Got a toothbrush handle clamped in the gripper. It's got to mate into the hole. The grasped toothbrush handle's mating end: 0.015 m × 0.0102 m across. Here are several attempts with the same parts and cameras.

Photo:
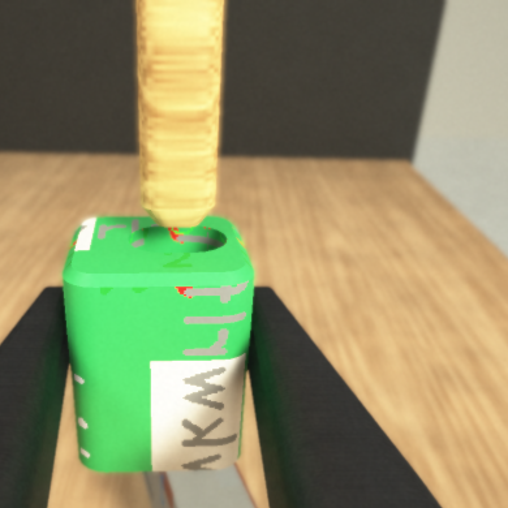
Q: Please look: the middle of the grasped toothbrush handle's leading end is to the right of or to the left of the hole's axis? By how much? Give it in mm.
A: 0.0 mm

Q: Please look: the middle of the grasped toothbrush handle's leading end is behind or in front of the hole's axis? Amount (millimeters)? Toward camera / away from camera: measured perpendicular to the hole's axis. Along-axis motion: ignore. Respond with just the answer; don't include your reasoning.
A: 0.0 mm

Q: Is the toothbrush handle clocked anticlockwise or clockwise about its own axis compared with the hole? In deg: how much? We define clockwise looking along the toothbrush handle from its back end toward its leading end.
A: 0°

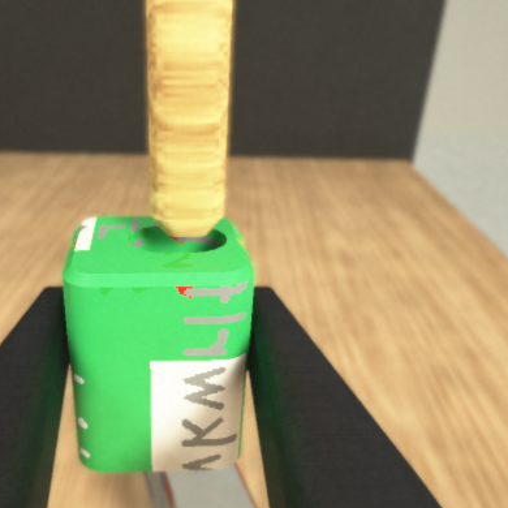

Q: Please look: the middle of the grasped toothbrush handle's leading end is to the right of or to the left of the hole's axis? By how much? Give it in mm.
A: Right, 1.9 mm

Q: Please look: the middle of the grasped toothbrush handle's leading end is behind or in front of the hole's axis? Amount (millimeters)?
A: Behind, 1.4 mm

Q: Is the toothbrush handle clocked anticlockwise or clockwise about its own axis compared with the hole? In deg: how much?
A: 0°

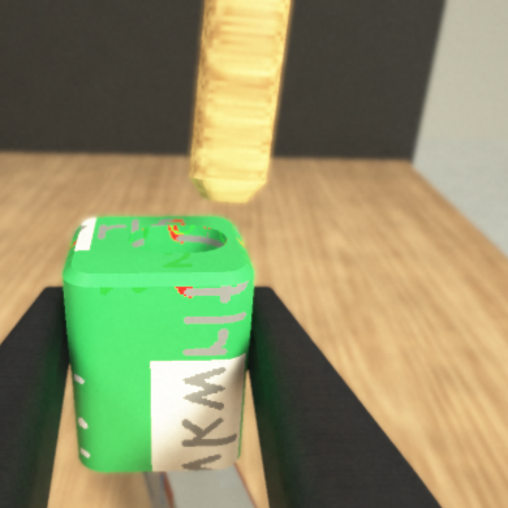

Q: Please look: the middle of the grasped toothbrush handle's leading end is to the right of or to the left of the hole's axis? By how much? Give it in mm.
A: Right, 9.2 mm

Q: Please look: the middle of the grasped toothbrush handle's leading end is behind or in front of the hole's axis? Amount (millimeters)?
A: In front, 1.3 mm

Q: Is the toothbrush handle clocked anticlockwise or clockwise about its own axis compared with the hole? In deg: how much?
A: Anticlockwise, 2°

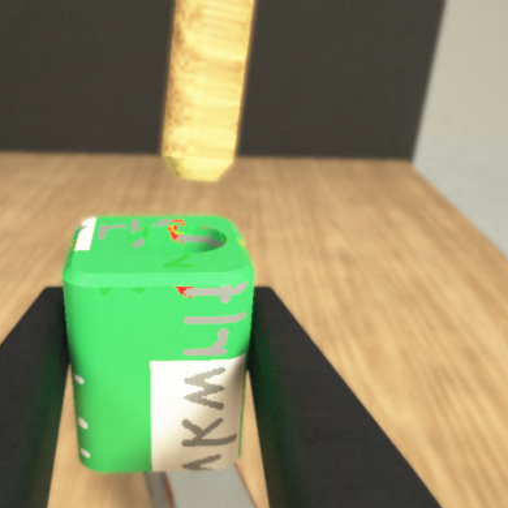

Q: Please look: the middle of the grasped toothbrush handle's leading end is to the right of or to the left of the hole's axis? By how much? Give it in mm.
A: Right, 3.3 mm

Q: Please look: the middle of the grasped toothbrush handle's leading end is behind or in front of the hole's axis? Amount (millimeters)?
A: Behind, 4.6 mm

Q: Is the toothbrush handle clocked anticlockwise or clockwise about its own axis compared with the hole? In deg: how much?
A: Anticlockwise, 22°

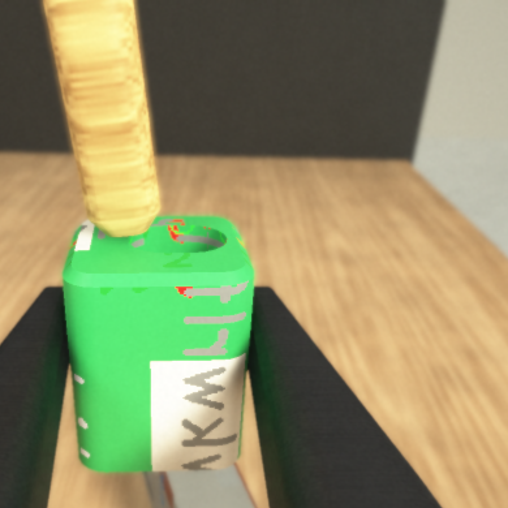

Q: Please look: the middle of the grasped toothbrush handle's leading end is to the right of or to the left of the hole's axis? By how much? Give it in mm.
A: Left, 10.3 mm

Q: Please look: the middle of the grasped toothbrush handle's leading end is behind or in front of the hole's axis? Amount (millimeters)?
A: Behind, 0.4 mm

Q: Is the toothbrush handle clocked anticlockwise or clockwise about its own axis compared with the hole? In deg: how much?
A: Clockwise, 4°

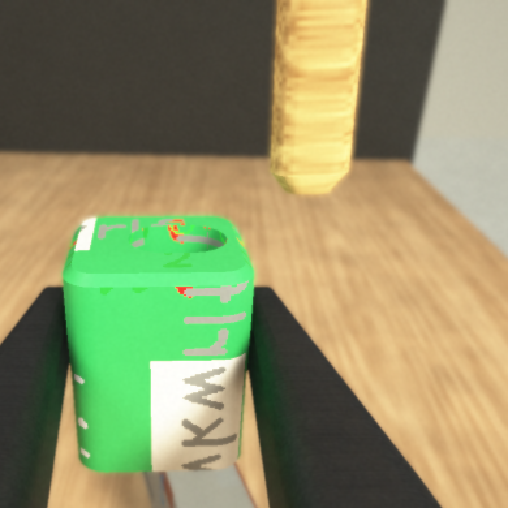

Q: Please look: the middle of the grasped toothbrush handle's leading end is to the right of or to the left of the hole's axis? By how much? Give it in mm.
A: Right, 25.1 mm

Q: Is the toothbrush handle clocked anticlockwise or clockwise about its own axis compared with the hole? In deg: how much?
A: Clockwise, 2°
